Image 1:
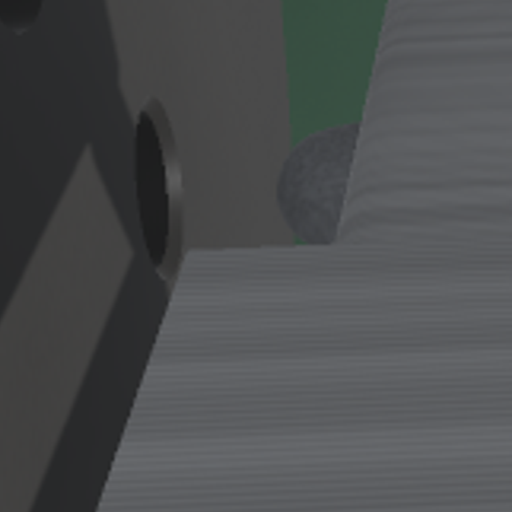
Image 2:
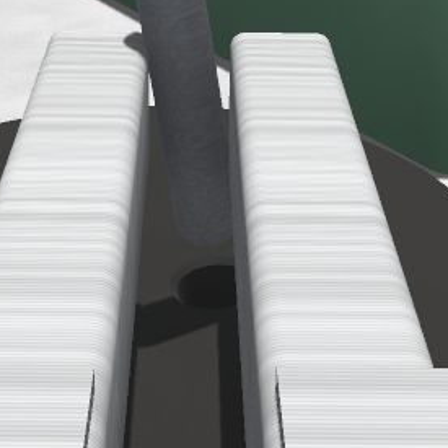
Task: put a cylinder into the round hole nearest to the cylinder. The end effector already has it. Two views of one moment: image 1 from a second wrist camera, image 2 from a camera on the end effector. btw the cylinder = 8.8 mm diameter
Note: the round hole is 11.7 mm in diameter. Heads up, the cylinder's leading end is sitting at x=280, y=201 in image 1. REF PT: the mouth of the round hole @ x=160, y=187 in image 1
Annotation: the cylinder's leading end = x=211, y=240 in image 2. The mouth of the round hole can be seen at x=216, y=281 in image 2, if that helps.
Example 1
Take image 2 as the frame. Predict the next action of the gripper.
Swing the cylinder's back end 5° right, pivoting on its leading end. Move the cylinder 4.8 mm away from the camera. Then push it straight in.

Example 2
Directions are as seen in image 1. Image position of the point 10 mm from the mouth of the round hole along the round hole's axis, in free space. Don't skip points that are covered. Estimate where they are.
x=294, y=171

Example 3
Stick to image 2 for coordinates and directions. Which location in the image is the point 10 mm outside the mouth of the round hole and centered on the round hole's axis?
x=211, y=220

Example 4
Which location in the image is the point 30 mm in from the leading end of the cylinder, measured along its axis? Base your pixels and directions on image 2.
x=177, y=40

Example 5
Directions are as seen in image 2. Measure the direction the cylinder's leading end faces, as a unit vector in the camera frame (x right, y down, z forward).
[0.15, 0.95, 0.29]

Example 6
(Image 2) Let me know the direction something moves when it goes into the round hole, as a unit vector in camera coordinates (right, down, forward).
[0.06, 0.96, 0.29]

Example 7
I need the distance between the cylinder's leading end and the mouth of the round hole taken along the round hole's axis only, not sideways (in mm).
9.6 mm

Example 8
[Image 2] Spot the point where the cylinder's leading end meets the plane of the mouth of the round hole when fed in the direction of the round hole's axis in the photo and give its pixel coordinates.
x=216, y=300

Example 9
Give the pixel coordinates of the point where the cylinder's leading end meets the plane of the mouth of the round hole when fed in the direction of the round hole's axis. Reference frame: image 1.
x=147, y=216
